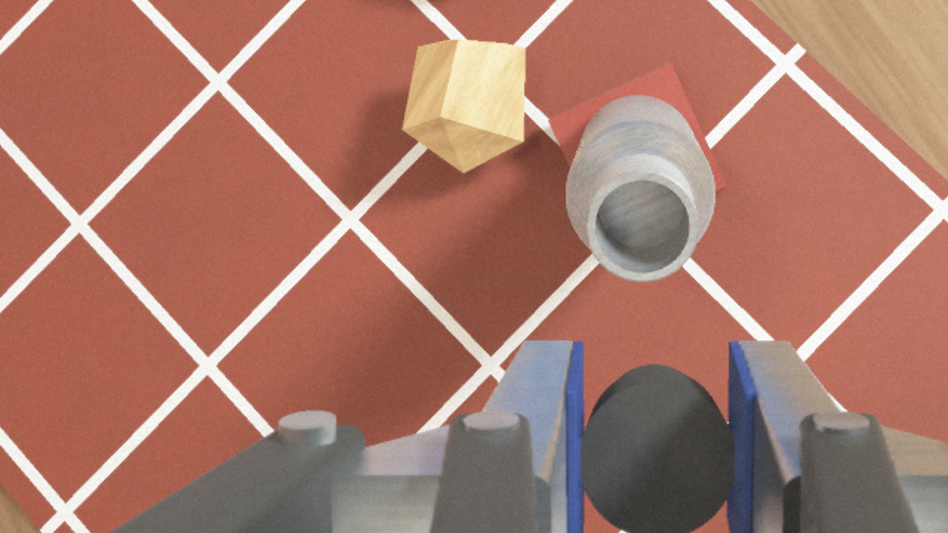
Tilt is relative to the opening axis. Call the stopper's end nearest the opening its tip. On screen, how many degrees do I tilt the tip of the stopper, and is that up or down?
7°, up
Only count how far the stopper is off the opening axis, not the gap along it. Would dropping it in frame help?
No
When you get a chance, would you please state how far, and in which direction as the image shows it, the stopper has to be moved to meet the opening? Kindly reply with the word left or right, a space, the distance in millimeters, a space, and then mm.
left 0.7 mm
